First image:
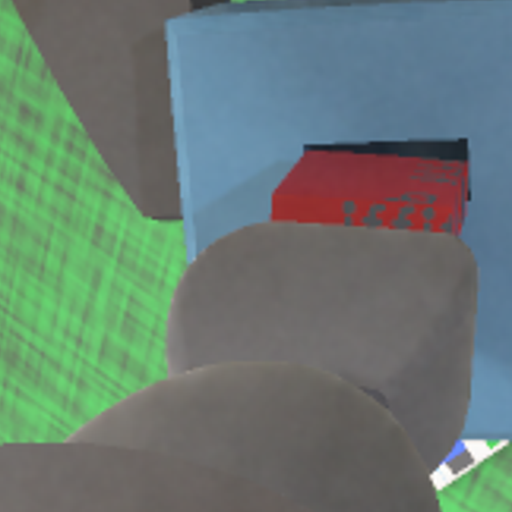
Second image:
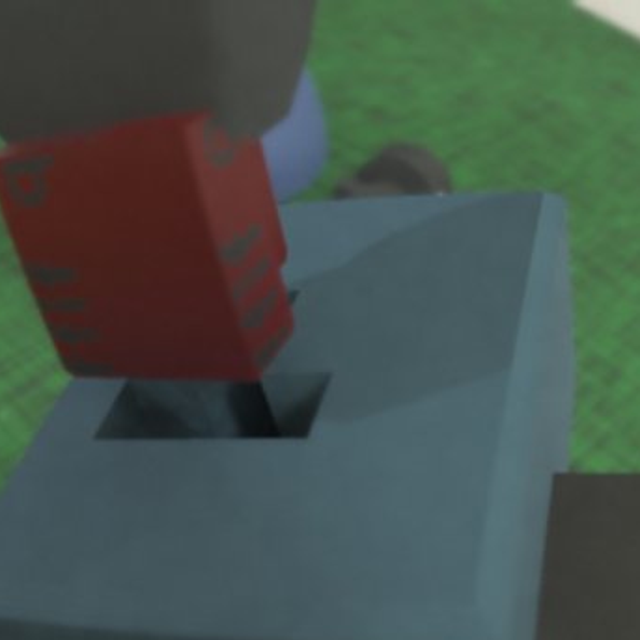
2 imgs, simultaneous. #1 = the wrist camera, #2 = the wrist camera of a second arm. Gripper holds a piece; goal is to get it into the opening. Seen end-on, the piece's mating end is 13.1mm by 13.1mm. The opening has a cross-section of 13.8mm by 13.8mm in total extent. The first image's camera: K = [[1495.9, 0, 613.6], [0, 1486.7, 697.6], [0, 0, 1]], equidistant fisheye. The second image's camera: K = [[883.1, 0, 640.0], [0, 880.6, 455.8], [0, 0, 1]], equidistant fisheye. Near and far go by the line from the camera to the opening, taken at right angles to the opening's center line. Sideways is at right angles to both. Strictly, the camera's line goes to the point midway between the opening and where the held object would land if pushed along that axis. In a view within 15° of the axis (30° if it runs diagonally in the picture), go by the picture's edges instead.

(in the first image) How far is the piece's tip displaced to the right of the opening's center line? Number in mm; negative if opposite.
+0.2
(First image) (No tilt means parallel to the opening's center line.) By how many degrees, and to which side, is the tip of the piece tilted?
2° to the left
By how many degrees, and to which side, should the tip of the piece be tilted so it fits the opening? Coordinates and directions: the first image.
2° to the right
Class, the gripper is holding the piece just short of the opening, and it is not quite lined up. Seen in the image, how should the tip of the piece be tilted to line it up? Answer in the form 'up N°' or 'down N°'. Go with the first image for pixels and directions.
down 4°
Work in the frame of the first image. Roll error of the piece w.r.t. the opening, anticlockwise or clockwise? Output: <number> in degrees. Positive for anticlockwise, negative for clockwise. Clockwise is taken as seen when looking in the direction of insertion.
-7
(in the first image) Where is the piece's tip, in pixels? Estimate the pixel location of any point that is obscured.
(384, 229)
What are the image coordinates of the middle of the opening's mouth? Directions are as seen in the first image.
(389, 221)
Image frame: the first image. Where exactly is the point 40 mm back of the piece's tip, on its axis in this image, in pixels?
(282, 437)
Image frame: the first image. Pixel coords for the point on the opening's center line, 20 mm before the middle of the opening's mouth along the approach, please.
(338, 283)
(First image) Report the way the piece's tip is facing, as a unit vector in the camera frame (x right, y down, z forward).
[0.01, -0.58, 0.82]
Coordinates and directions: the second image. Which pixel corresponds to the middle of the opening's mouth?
(233, 358)
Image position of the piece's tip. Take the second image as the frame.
(214, 315)
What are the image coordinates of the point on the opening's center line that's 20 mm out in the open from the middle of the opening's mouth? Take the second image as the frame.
(135, 37)
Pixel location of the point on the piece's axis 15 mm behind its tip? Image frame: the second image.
(143, 65)
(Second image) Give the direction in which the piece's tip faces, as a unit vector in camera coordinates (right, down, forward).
[0.03, 0.76, 0.65]
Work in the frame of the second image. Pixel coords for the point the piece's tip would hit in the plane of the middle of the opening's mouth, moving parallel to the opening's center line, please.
(229, 358)
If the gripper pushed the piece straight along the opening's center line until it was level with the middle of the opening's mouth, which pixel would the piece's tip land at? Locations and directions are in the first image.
(391, 221)
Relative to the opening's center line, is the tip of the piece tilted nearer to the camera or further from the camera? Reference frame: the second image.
nearer
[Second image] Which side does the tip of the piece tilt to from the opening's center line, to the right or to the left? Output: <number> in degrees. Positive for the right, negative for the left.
-1
